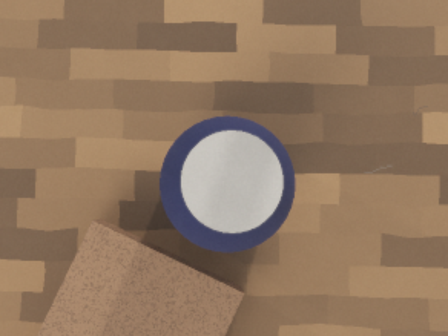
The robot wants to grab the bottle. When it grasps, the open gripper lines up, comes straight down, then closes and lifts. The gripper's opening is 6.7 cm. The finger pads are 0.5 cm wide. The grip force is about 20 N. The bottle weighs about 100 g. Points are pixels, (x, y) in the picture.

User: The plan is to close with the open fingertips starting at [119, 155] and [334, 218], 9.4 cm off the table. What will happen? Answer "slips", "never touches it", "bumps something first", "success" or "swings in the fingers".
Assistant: success
